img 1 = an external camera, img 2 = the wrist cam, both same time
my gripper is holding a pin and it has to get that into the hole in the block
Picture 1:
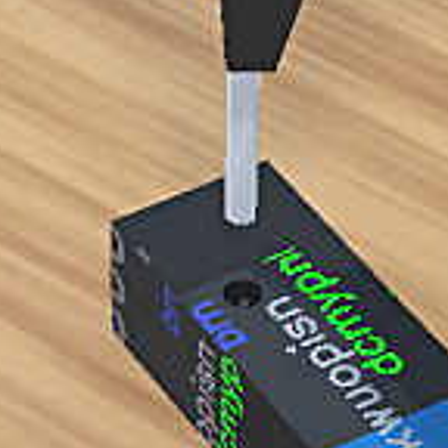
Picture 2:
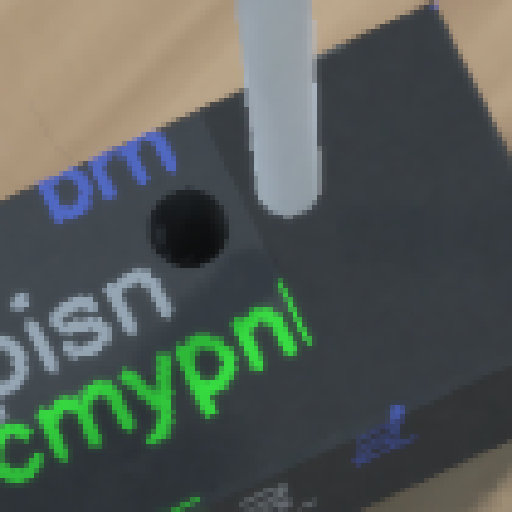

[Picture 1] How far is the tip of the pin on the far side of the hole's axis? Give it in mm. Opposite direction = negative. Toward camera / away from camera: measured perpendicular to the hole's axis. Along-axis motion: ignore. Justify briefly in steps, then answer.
Picture 1: tip at (240, 214), hole at (242, 293)
Picture 2: tip at (288, 185), hole at (188, 228)
Let g be the gap along the axis, d the offset away from picture 1's camera, and s the offset to the right in picture 1
s ≈ -0.6 mm
In picture 1 it looks 11.4 mm out along the axis: 0.73 g + 0.69 d = 11.4
In picture 2 it looks 7.3 mm across the axis (right is positive): 0.95 d - 0.31 s = 7.3
Solving: g = 8.5 mm, d = 7.5 mm
=> +7.5
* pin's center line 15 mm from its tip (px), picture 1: (242, 135)
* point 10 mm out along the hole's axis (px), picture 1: (244, 242)
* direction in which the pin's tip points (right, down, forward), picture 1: [-0.04, 0.71, 0.71]
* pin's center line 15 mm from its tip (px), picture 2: (280, 86)
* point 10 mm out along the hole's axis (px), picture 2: (177, 172)
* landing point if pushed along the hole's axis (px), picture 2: (291, 233)
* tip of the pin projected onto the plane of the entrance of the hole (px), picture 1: (239, 258)
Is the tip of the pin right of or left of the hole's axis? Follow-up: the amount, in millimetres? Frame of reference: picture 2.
7.4 mm right
